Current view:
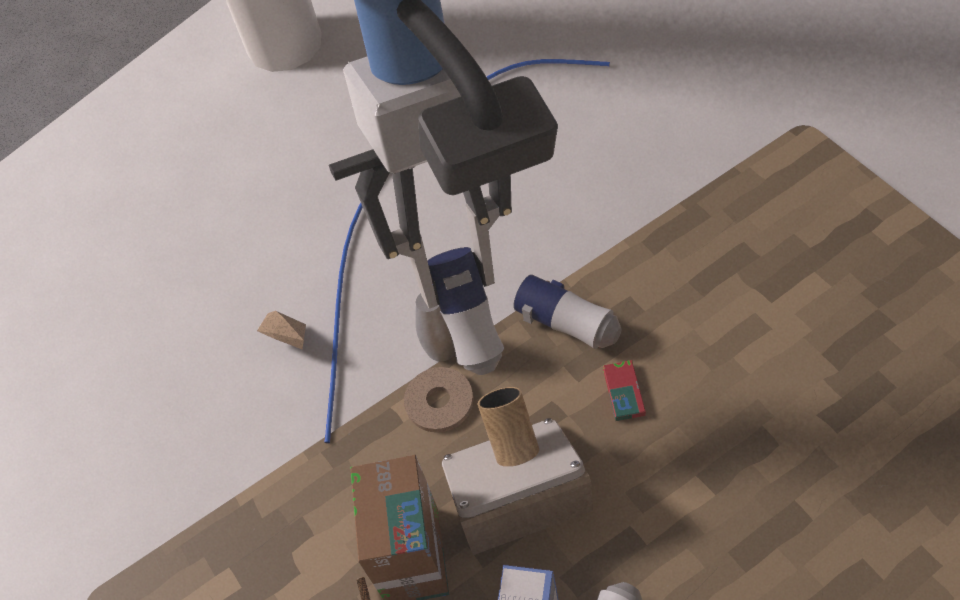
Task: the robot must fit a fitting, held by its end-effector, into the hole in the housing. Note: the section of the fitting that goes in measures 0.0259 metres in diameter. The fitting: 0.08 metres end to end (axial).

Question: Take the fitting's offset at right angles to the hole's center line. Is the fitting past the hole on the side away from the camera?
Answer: No

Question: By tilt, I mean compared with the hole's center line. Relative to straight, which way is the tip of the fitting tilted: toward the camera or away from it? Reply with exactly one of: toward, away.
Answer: toward

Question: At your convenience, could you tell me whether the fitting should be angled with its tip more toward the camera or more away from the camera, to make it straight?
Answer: Away

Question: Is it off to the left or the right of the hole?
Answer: left

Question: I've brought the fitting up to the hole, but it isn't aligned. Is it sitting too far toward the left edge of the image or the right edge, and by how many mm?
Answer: The left edge, 2.8 mm
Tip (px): [486, 370]
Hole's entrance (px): [499, 397]
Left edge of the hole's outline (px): [479, 404]
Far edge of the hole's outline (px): [496, 390]
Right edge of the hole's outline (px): [519, 391]
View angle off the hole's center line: 67 degrees
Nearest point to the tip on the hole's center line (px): [488, 364]
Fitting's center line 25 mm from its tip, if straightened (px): [474, 336]
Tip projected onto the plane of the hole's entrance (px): [497, 404]
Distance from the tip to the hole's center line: 10.0 mm
